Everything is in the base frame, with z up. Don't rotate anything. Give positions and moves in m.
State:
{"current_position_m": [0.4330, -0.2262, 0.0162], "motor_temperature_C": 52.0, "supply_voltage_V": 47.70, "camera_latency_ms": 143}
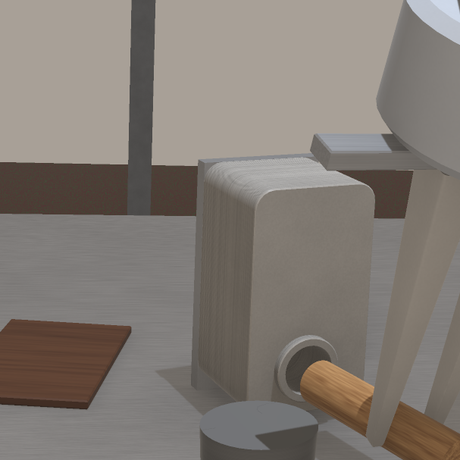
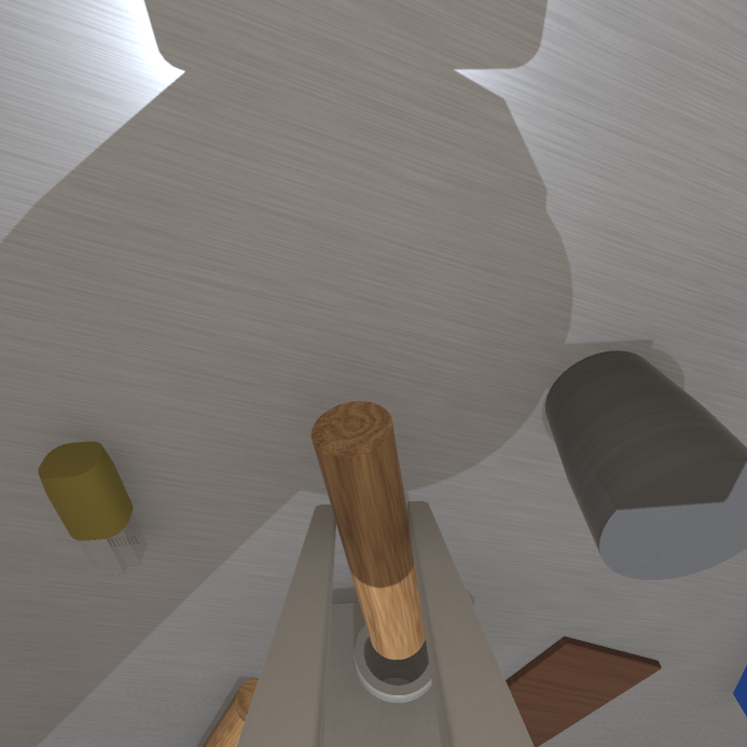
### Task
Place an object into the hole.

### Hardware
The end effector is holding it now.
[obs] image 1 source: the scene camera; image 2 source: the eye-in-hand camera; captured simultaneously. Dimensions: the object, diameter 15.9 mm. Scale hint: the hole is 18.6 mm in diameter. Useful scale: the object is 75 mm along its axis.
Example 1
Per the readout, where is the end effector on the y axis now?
-0.2262

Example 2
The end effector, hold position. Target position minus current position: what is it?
[0.0000, 0.0000, 0.0000]
